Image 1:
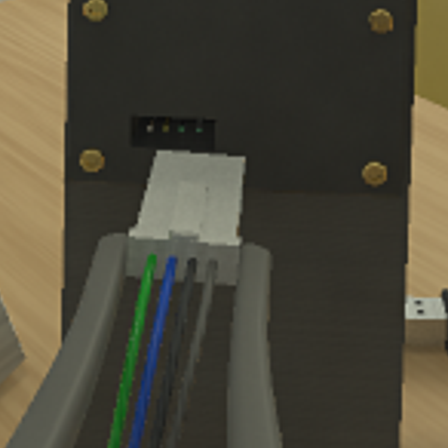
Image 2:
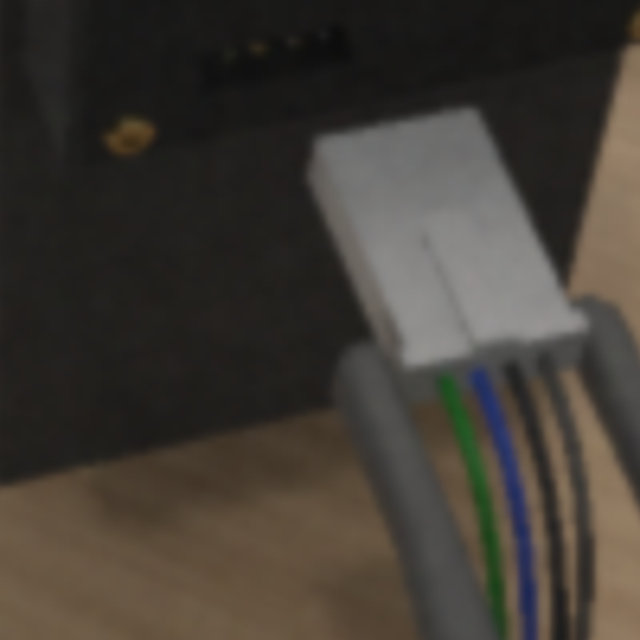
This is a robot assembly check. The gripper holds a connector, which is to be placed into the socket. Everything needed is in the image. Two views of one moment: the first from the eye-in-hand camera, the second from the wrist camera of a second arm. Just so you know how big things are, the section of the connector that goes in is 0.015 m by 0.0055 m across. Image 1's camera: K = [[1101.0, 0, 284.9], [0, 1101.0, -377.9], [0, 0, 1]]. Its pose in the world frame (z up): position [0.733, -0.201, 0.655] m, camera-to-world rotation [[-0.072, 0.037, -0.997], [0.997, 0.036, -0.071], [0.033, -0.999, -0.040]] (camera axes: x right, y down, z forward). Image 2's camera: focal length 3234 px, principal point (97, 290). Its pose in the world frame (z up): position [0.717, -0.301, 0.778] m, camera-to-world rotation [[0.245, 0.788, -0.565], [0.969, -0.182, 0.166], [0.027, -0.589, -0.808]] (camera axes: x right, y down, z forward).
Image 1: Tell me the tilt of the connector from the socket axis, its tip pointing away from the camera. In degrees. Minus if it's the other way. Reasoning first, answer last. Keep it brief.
Tip at (200, 168)
20 mm back along its center line: (186, 238)
If it were straight, that would be at (186, 238)
The difference has a component of 0.0 px away from the camera
At about 6.39 px/mm, that's 0.0 / 6.39 = 0.0 mm
Its tail end leans asin(0.0 / 20) = 0° that way
Answer: 0

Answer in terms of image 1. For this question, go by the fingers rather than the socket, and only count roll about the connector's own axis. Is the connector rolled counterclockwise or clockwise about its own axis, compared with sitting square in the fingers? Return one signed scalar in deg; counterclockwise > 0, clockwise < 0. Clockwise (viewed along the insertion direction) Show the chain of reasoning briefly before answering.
Across its tip, its midline runs from (156, 164) to (244, 171)
Square in the fingers, that would run from (156, 164) to (244, 171)
So it's rolled about 0°
Answer: 0

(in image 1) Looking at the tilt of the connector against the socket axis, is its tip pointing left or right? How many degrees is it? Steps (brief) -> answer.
Tip at (200, 168)
20 mm back along its center line: (186, 238)
If it were straight, that would be at (186, 238)
The difference has a component of 0.0 px right
At about 6.56 px/mm, that's 0.0 / 6.56 = 0.0 mm
Its tail end leans asin(0.0 / 20) = 0° that way
Answer: 0°

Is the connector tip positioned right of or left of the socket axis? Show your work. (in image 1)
Tip at (200, 168), socket at (172, 133)
Gap along the axis ≈ 11.7 mm
Pushed straight in, it lands at (206, 133)
Its miss has a component of 33.4 px right
Scale that way ≈ 5.51 px/mm
Offset = 33.4 / 5.51 = 6.1 mm
Answer: right
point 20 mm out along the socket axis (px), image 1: (157, 194)
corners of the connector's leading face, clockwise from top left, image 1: (157, 149), (245, 156), (242, 187), (155, 180)
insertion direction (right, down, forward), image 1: [0.03, -0.04, 1.00]
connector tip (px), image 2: (390, 140)
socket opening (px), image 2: (281, 58)
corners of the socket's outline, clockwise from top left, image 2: (202, 55), (364, 20), (358, 62), (199, 97)
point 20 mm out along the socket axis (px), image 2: (355, 228)
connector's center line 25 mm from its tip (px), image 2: (491, 362)
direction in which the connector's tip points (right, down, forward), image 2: [-0.29, -0.78, 0.56]
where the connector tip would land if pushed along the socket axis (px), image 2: (346, 43)
